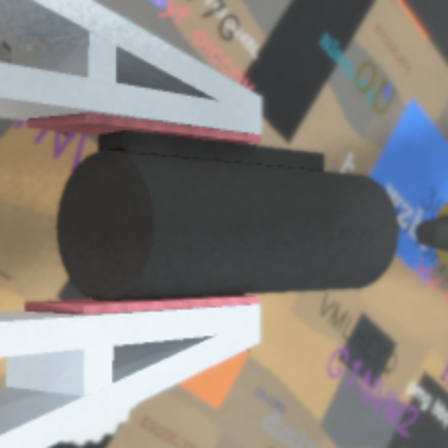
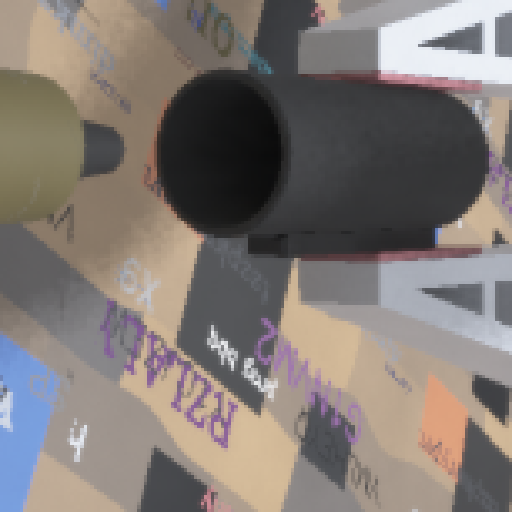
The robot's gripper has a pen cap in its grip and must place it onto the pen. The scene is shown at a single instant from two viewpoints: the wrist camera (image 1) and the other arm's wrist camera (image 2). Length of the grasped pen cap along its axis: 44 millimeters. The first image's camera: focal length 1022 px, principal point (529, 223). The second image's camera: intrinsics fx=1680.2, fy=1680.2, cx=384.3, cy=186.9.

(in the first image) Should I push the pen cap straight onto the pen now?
Yes. It's lined up and straight, so guide it straight on.

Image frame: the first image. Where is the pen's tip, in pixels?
(425, 233)

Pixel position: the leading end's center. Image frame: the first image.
(354, 231)

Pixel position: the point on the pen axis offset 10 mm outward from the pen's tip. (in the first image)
(387, 232)

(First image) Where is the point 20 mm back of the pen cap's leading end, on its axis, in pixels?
(256, 229)

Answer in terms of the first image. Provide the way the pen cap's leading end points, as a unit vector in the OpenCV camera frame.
[0.51, 0.02, 0.86]

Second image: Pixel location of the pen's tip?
(106, 149)

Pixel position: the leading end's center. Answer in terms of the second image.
(220, 153)

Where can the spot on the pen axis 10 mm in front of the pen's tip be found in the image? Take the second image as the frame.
(172, 151)

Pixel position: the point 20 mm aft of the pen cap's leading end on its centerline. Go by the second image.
(325, 156)

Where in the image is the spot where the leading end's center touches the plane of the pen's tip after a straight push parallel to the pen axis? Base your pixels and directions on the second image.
(106, 149)

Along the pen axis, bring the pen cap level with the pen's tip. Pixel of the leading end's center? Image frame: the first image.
(425, 233)
